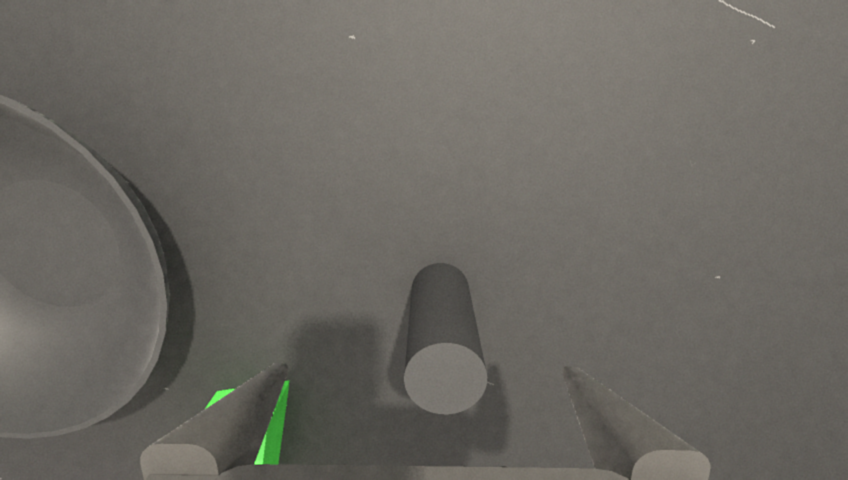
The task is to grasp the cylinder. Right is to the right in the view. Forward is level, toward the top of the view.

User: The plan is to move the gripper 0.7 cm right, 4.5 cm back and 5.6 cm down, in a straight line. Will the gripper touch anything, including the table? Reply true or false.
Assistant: false
